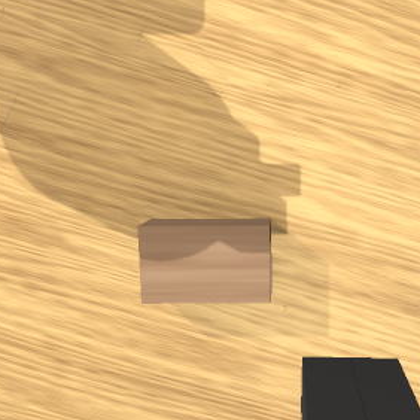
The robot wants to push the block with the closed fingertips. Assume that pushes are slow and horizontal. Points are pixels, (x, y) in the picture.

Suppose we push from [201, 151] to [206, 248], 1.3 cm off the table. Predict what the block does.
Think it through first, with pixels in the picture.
In the picture, it goes mostly down.
The center of mass is at [208, 259].
The push's line passes through the center of mass.
Pushing down, through the center of mass, slides it with almost no turn.
Answer: It slides along with almost no turn.
